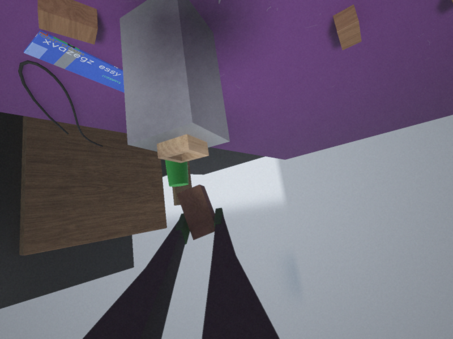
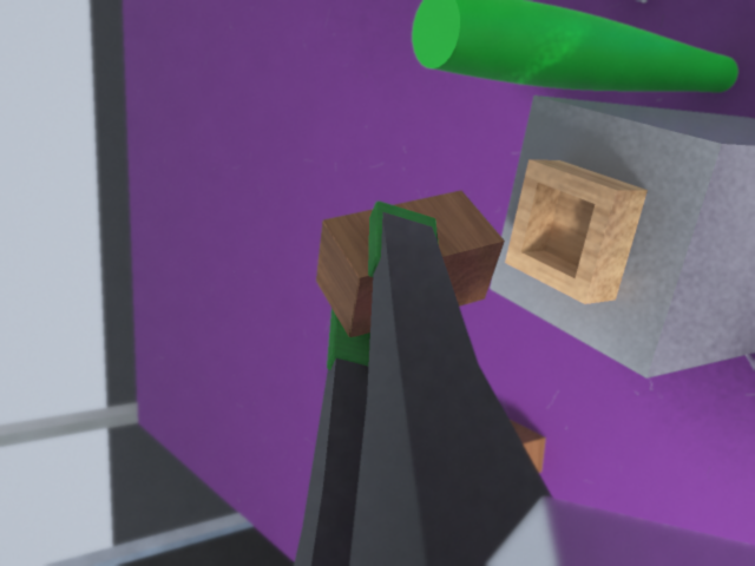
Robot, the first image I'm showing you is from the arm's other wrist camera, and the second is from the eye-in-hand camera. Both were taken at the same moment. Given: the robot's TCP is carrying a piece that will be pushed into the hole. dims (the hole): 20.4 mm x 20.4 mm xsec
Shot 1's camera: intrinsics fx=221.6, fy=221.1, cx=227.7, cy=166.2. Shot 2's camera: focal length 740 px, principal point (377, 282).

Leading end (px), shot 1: (191, 189)
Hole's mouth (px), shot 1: (184, 156)
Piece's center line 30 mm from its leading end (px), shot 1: (204, 224)
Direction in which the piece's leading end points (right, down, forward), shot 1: [-0.37, -0.91, 0.17]
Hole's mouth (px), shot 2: (556, 229)
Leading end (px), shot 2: (474, 244)
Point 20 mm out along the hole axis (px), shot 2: (501, 232)
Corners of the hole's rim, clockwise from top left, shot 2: (537, 182), (595, 204), (575, 278), (521, 252)
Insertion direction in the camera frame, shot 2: [0.82, -0.07, 0.57]
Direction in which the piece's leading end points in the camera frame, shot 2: [0.89, -0.23, 0.40]
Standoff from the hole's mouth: 29 mm
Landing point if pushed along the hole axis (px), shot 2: (553, 240)
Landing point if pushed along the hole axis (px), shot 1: (187, 156)

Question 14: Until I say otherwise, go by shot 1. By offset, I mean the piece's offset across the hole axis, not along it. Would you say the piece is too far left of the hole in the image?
No

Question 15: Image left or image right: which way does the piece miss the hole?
Image right

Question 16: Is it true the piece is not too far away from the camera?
Yes

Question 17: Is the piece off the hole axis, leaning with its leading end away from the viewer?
Yes

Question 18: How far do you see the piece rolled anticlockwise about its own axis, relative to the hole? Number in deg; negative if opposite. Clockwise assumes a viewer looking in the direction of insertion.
-20

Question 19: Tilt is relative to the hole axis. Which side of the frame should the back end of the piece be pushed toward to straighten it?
Left

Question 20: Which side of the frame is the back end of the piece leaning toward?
Right

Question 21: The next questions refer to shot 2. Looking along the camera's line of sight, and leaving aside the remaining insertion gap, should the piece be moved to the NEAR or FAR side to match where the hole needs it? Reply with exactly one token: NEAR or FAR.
NEAR

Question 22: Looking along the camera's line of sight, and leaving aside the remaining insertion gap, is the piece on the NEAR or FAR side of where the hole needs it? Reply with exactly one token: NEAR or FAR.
FAR
